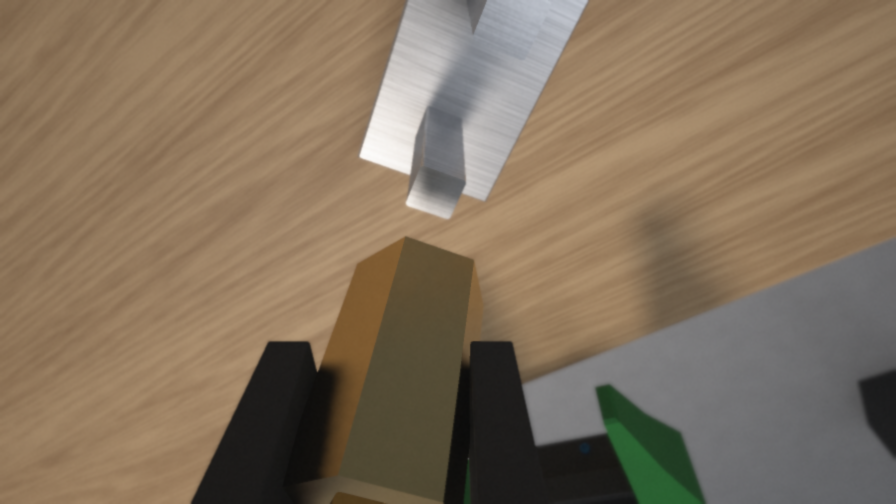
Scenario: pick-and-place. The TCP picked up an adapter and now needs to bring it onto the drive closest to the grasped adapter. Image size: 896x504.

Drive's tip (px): [435, 193]
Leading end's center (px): [421, 283]
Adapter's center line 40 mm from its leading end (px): [382, 462]
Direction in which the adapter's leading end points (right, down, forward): [0.13, -0.71, 0.69]
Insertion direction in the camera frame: [0.00, -0.60, 0.80]
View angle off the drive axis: 30°
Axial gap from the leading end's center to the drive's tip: 27.0 mm
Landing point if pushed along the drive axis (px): [426, 219]
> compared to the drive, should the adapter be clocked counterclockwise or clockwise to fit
clockwise
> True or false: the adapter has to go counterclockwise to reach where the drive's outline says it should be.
False.
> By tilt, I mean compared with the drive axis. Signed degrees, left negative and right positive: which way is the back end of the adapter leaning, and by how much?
-7°
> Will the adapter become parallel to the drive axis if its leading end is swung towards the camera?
No
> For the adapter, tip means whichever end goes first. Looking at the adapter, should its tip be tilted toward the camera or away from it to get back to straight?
away
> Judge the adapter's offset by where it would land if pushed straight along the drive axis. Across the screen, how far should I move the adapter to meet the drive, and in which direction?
2.2 mm to the right
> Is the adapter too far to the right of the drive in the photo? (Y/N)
N
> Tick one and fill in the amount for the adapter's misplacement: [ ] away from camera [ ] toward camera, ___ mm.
Away from camera, 8.3 mm
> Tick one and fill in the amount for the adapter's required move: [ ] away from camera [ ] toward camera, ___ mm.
Toward camera, 8.3 mm
